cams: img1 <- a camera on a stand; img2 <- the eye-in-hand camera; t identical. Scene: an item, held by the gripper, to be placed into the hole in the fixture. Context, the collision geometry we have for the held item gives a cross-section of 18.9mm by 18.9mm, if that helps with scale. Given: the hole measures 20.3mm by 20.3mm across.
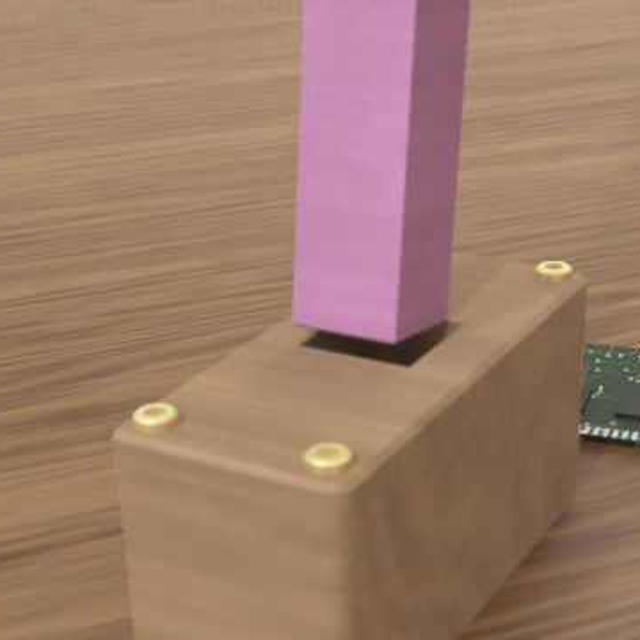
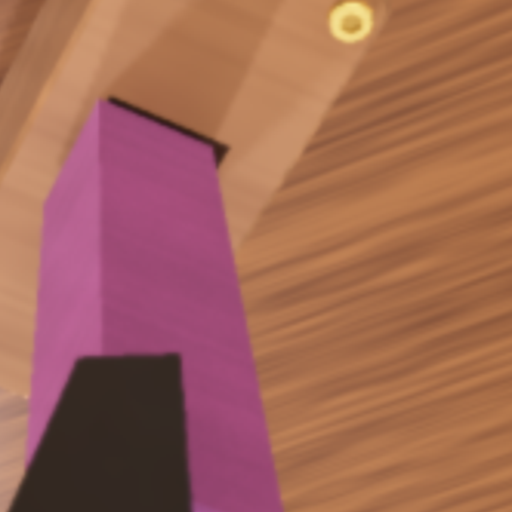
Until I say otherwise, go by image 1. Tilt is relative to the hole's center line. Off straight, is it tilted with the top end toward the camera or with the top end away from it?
Top away
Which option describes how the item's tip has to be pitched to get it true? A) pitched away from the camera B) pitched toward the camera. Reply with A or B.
A
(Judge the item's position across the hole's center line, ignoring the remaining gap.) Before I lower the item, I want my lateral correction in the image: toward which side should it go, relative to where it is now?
The right.
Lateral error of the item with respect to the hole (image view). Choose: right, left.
Left
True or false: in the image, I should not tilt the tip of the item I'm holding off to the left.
True
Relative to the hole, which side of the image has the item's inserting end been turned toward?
Left
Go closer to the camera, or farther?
Closer.
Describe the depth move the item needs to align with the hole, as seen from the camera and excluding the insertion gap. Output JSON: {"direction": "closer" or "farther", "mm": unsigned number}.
{"direction": "closer", "mm": 0.8}
